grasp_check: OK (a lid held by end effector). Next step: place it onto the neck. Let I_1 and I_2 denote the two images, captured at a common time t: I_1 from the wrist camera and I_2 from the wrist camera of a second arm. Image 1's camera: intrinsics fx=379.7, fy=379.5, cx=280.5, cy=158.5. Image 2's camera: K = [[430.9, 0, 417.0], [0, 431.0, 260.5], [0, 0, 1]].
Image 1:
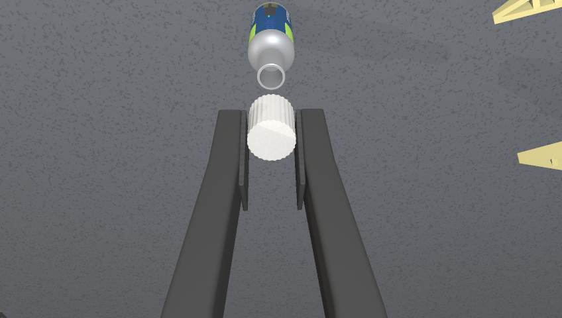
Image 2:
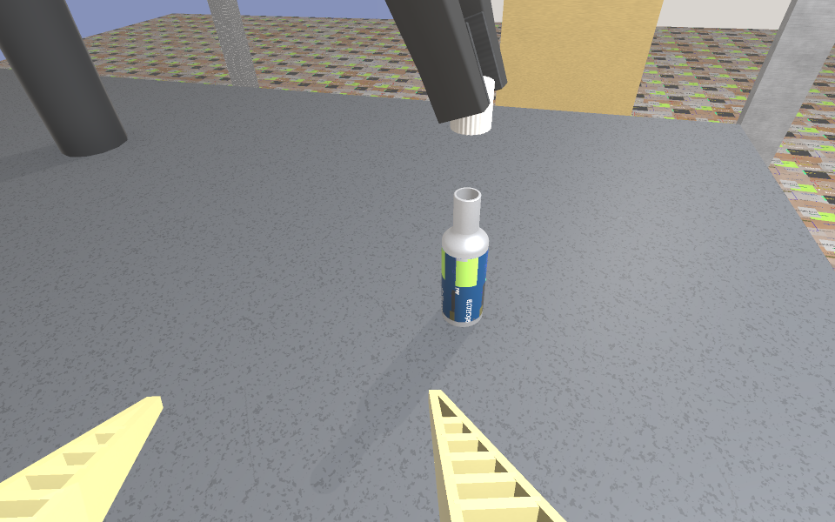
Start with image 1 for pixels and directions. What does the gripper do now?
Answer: It's lined up and straight, so slide it straight on.
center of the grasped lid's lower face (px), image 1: (271, 114)
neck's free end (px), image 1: (271, 77)
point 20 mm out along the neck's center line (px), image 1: (271, 97)
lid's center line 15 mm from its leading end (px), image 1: (271, 134)
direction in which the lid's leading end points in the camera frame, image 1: [-0.02, -0.61, 0.80]
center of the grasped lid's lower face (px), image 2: (470, 126)
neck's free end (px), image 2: (467, 194)
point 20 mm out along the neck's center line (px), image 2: (469, 156)
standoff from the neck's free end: 33.9 mm
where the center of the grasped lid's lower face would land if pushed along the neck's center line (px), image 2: (467, 194)
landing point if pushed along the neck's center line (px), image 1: (271, 77)
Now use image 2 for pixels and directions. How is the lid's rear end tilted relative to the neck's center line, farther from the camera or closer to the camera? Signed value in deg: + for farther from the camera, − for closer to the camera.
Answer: 0
